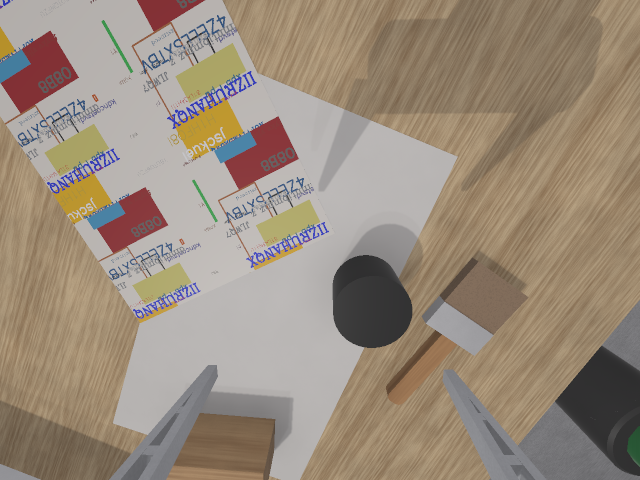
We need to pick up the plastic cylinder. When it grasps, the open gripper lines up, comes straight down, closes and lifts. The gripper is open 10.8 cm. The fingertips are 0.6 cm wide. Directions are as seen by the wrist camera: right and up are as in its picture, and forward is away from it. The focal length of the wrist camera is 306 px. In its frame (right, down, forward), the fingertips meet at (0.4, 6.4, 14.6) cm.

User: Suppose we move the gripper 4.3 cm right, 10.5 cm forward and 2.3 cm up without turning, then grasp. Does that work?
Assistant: Yes

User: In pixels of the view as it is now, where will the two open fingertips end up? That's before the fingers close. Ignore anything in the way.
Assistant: (311, 289) and (443, 290)
